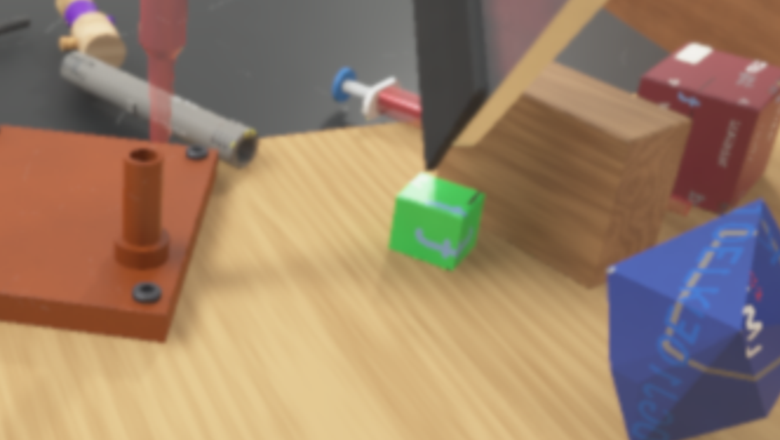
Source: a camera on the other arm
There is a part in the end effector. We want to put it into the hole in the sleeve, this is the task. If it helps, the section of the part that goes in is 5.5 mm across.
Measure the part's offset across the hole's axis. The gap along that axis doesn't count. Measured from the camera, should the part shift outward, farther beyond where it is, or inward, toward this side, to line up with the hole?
Inward
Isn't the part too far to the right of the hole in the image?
Yes
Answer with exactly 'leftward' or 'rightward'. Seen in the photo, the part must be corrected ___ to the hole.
leftward
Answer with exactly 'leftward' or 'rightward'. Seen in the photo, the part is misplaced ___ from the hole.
rightward
